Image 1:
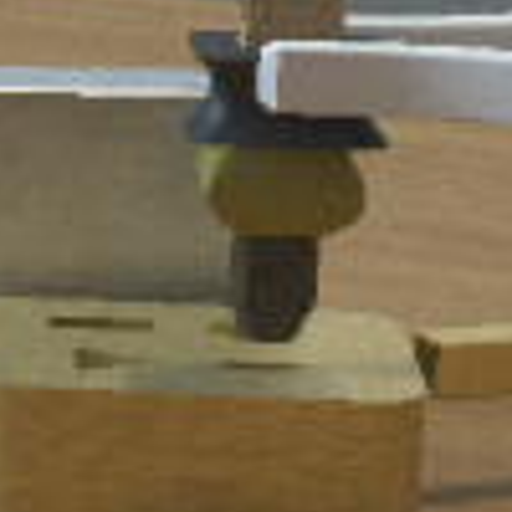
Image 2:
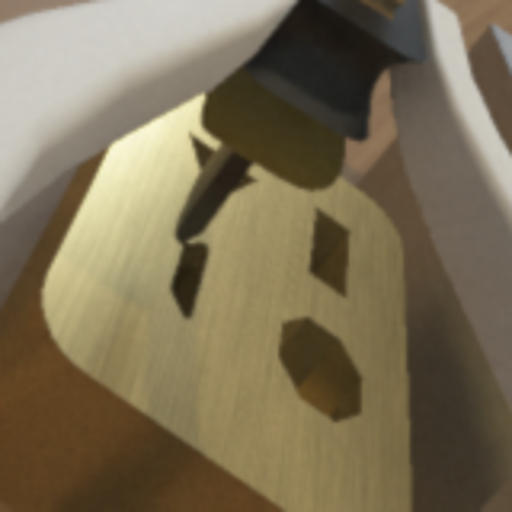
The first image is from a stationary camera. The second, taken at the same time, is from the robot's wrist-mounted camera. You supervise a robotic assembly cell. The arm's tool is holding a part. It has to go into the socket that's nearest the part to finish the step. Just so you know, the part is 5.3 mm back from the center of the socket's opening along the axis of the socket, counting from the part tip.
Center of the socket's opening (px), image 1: (265, 366)
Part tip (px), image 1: (270, 341)
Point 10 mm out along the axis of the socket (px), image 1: (270, 302)
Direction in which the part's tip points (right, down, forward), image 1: [-0.03, 0.94, 0.33]
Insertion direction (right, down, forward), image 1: [-0.04, 0.96, 0.29]
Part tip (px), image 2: (180, 226)
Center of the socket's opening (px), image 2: (189, 273)
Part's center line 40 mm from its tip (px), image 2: (340, 6)
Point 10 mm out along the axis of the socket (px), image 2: (230, 223)
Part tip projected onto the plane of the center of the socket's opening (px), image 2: (159, 253)
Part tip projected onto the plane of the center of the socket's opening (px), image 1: (268, 375)
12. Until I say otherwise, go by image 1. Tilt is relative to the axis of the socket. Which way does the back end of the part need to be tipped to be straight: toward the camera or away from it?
The back end needs to be tipped away from the camera.
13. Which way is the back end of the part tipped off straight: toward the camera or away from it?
The back end is tipped toward the camera.
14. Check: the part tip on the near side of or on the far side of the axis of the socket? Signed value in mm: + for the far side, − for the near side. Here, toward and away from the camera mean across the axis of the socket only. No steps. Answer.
-5.2
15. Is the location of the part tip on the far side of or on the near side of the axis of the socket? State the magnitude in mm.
Near side, 5.2 mm
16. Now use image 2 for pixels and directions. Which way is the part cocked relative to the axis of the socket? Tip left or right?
Right
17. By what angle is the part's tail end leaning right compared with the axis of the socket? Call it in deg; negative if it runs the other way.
-3
